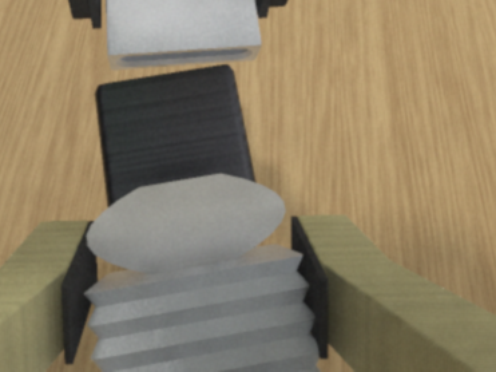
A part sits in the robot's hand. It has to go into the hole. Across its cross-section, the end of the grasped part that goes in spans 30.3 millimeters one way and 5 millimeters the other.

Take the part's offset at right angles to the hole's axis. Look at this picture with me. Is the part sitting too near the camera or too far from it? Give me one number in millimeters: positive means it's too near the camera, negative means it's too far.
+10 mm

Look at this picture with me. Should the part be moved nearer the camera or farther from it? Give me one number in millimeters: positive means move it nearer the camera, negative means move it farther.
-10 mm

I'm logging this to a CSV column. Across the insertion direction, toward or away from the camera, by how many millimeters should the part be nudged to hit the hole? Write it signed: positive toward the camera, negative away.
-10

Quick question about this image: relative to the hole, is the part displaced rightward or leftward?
It's displaced leftward.

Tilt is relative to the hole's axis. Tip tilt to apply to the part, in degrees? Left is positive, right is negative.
-4.1°

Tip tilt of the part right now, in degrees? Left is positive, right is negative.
+4.1°

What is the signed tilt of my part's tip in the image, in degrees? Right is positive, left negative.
-4.1°

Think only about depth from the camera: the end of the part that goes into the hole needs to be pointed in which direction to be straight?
Away from the camera

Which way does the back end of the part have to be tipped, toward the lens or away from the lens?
Toward the lens
